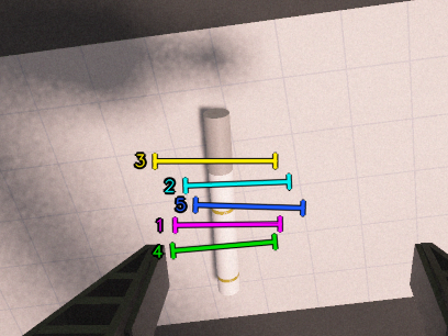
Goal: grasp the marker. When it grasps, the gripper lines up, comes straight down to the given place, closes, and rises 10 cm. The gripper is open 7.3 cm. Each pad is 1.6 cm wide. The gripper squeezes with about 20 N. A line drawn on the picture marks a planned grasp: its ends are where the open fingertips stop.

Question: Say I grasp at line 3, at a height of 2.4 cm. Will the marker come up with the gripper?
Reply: No.
